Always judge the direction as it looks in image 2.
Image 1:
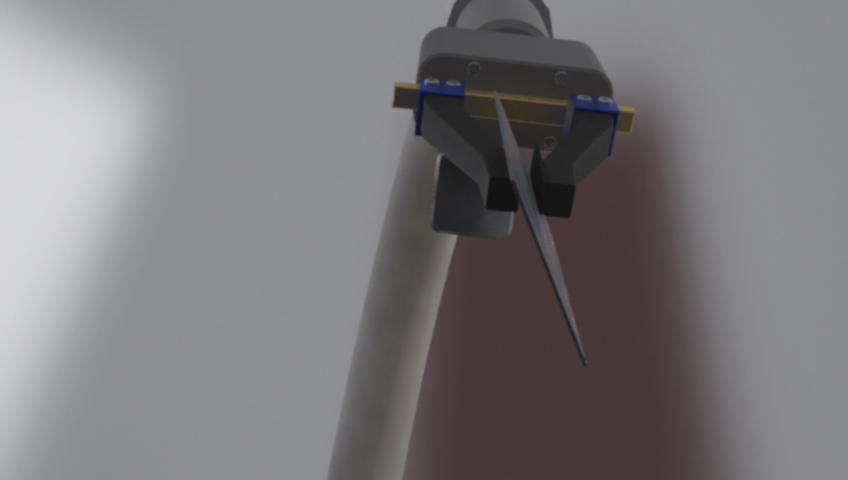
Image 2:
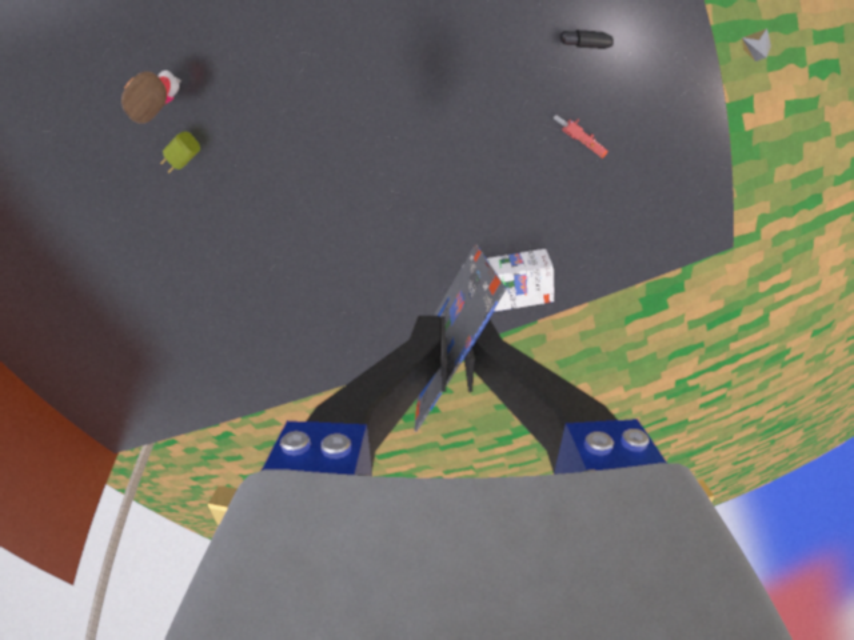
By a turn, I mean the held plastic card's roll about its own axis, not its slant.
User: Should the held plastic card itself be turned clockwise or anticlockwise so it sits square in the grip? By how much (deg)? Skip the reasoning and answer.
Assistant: anticlockwise, 28°
